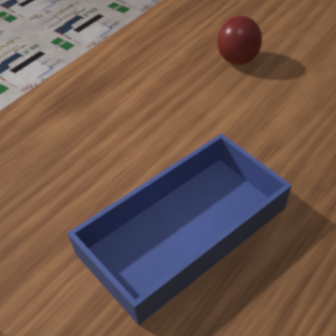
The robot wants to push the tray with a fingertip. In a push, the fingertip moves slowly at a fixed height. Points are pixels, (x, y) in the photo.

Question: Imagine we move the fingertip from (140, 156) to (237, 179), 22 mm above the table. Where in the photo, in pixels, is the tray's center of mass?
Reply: (184, 223)

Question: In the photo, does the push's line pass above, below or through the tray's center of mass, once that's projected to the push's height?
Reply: Above it

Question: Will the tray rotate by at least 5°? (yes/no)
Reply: yes
